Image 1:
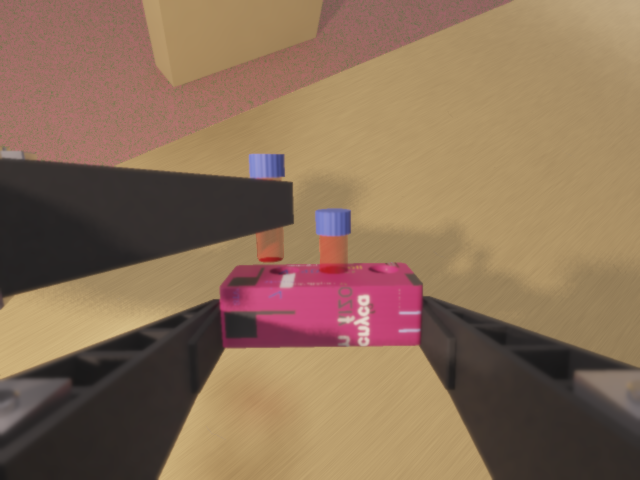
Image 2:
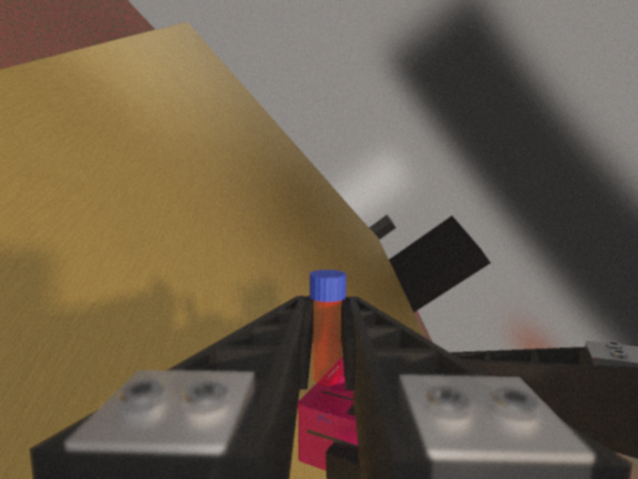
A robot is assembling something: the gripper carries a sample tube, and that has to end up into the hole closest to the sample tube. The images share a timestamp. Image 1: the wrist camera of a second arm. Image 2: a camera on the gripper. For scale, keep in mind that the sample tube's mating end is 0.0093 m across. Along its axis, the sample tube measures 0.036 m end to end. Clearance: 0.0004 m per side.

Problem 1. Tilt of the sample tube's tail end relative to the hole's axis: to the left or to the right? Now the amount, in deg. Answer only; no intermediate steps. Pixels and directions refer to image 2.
0°
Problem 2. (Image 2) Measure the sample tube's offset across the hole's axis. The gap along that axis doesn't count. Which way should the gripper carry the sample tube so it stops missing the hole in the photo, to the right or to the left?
It should carry it to the right.
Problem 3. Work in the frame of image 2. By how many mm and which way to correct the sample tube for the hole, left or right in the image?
5.9 mm right
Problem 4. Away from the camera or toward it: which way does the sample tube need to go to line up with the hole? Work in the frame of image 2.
away
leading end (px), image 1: [270, 259]
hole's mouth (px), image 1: [284, 270]
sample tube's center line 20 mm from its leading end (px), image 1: [268, 202]
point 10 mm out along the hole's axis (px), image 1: [283, 241]
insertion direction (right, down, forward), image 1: [0.01, 0.98, 0.19]
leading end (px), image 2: [326, 379]
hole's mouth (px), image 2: [344, 383]
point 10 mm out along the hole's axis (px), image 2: [344, 356]
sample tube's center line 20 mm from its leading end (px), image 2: [327, 321]
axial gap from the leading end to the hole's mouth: 2.9 mm
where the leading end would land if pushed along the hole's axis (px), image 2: [326, 387]
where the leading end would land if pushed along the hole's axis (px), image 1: [271, 267]
